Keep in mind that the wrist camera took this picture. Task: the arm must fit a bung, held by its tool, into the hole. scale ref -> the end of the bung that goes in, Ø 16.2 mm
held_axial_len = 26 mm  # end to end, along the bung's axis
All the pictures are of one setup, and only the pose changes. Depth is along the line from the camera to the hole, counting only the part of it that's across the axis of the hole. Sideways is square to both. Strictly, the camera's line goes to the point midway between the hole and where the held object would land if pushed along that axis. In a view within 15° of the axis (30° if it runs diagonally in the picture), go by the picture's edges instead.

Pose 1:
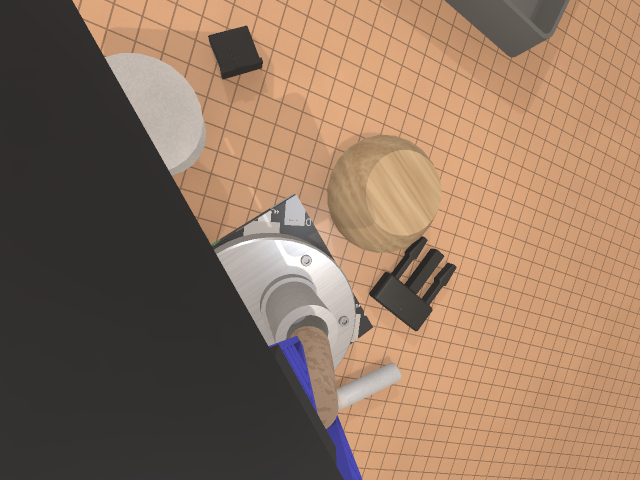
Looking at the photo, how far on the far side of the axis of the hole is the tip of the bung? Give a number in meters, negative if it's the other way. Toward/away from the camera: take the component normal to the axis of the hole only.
-0.005
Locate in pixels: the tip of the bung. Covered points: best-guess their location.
(308, 344)
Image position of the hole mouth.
(307, 335)
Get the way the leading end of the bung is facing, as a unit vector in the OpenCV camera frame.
[0.01, -0.24, 0.97]

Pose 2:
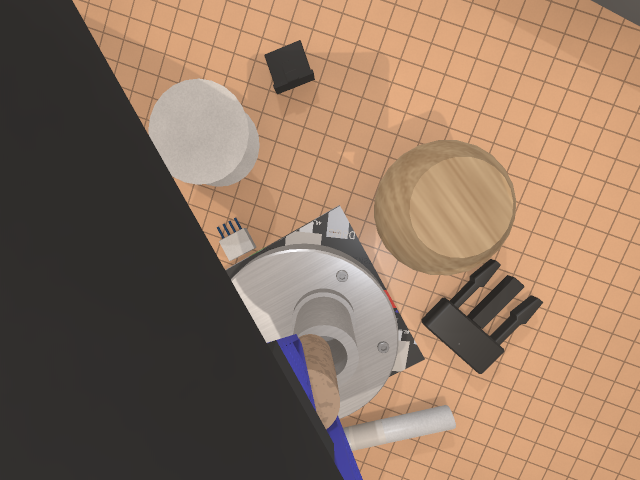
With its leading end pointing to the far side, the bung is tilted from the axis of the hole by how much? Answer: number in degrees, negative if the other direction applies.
6.3
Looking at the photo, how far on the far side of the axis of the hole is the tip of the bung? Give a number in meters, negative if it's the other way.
-0.004
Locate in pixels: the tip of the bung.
(310, 354)
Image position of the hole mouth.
(323, 357)
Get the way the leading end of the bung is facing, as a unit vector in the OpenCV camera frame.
[0.01, -0.06, 1.00]

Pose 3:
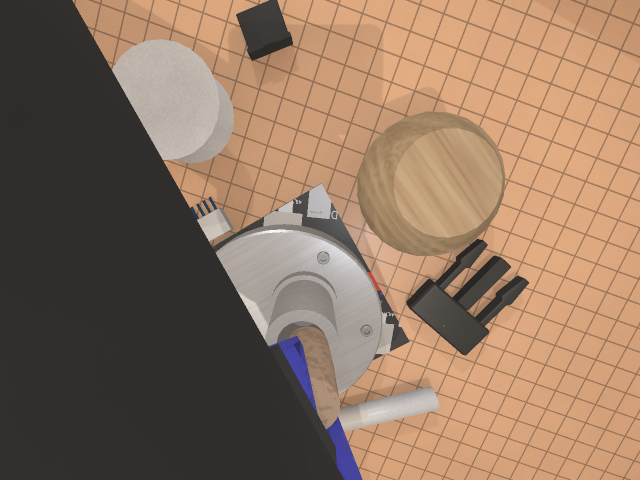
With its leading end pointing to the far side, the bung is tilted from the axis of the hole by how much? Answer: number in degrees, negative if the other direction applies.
0.0
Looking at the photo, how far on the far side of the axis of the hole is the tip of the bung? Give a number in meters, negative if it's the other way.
0.000
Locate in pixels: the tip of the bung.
(307, 345)
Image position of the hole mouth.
(301, 343)
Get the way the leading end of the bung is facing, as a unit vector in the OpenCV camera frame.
[-0.03, -0.23, 0.97]

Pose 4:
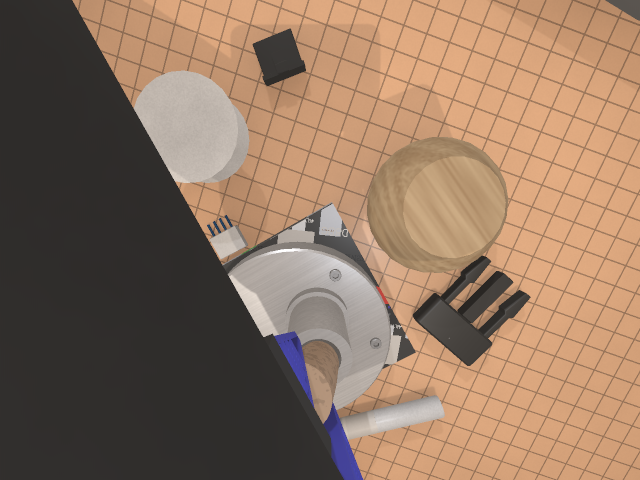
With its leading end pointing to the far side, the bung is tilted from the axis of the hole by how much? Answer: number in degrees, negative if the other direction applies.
18.2
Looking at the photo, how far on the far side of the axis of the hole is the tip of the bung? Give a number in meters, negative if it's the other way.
-0.003
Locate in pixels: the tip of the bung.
(318, 362)
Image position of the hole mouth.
(318, 359)
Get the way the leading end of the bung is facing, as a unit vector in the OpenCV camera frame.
[0.19, 0.08, 0.98]

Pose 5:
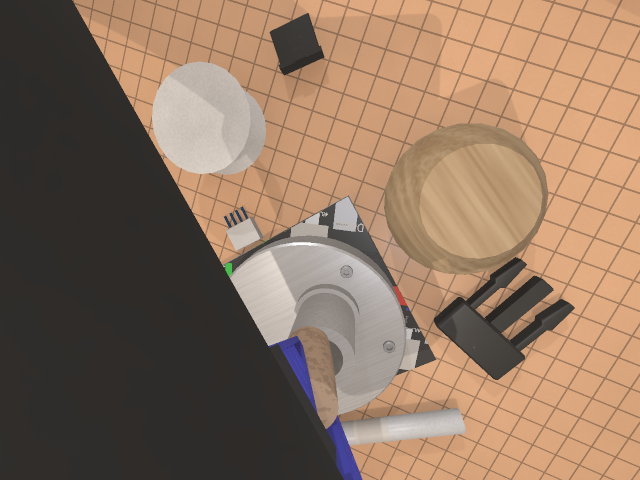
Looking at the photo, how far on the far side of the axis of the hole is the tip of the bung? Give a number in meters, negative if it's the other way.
-0.005
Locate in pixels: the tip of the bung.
(308, 344)
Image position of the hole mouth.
(318, 359)
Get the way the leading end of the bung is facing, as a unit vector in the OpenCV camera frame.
[0.01, -0.24, 0.97]

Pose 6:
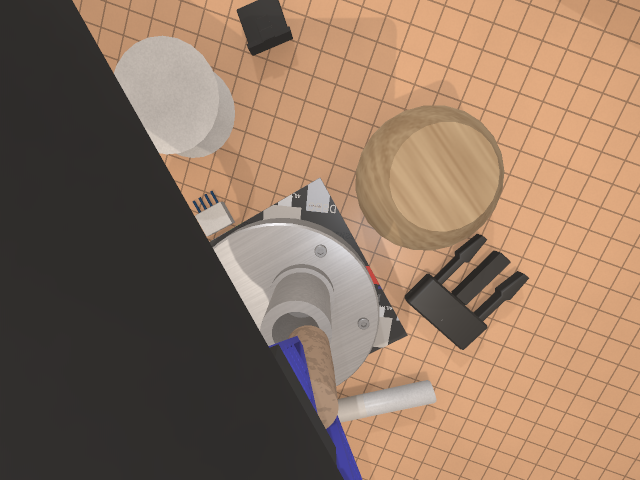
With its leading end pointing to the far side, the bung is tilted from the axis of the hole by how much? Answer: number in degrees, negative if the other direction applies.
-0.8
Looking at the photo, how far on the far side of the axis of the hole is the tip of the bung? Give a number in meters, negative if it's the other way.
0.001
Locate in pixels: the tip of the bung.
(308, 344)
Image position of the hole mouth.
(296, 333)
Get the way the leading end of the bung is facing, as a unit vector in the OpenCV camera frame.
[0.00, -0.26, 0.97]

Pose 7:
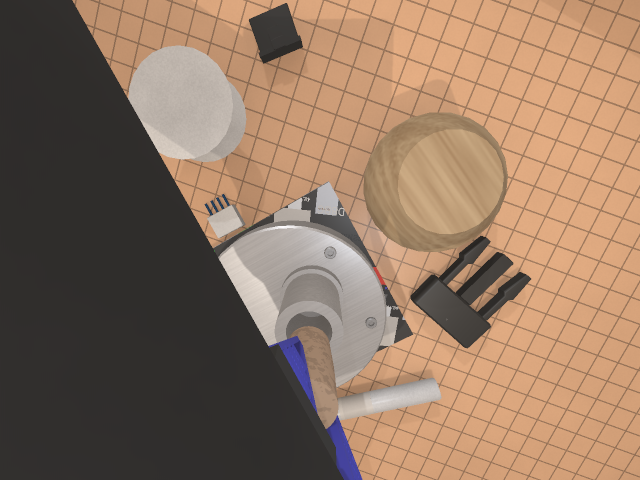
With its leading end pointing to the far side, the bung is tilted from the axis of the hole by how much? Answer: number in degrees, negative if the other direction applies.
0.1
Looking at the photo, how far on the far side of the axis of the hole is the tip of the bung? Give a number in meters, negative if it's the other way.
0.000
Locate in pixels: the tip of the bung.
(308, 344)
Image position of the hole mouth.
(309, 332)
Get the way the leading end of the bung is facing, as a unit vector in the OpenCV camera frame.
[0.01, -0.24, 0.97]

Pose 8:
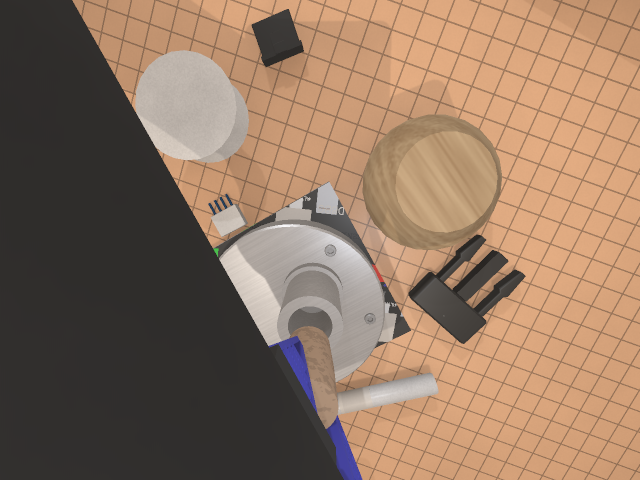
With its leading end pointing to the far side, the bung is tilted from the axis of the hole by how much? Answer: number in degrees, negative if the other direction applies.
0.0
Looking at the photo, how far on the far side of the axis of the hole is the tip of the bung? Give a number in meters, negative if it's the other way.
0.000
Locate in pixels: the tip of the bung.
(308, 344)
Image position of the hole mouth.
(310, 326)
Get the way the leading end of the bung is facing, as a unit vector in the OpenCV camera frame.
[0.01, -0.24, 0.97]
